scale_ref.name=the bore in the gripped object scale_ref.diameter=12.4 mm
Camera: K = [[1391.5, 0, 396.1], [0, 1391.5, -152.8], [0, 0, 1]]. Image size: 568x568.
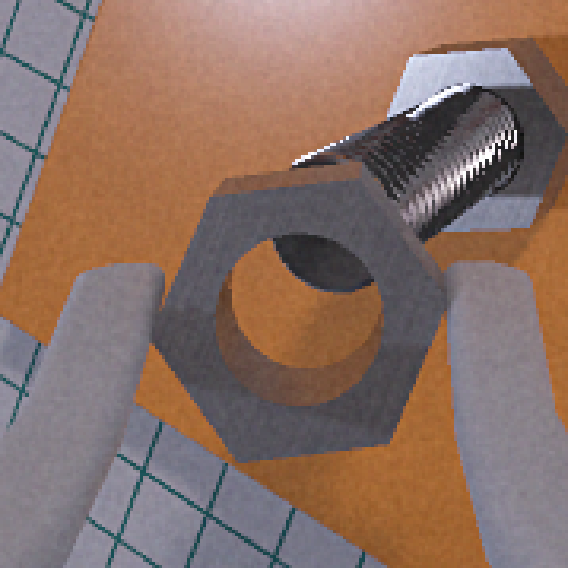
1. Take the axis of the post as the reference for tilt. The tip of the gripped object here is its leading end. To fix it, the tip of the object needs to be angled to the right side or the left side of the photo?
It needs to be angled to the right side.
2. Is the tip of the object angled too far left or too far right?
Too far left
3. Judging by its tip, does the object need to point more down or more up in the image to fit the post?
up
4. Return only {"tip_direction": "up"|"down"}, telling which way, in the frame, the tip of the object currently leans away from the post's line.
{"tip_direction": "down"}
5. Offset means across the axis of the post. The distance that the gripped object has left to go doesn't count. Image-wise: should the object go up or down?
Up
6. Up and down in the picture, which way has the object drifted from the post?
Down
